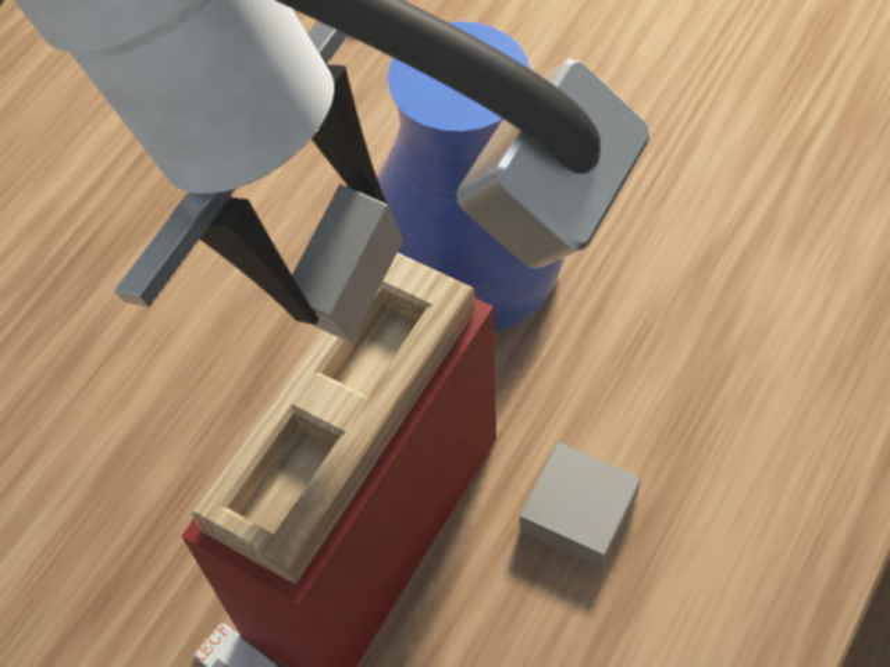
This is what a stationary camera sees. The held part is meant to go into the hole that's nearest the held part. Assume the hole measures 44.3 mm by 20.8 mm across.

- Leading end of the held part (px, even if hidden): (355, 281)
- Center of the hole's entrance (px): (374, 338)
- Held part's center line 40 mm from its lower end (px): (336, 251)
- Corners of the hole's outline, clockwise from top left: (381, 285), (426, 306), (366, 394), (320, 370)
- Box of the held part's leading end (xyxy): [308, 222, 401, 341]
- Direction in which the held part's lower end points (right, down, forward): [0.09, 0.21, 0.97]
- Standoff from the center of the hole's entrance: 42.5 mm
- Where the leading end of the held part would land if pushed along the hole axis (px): (366, 340)
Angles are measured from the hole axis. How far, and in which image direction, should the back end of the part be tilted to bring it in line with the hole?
5.9° to the right
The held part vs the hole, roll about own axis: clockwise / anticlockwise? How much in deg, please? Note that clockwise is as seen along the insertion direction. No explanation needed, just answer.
Anticlockwise, 2.6 degrees
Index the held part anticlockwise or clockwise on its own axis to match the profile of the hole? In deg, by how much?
Clockwise, 2.6 degrees
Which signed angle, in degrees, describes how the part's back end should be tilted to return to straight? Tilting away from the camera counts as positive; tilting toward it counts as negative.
+17.4°
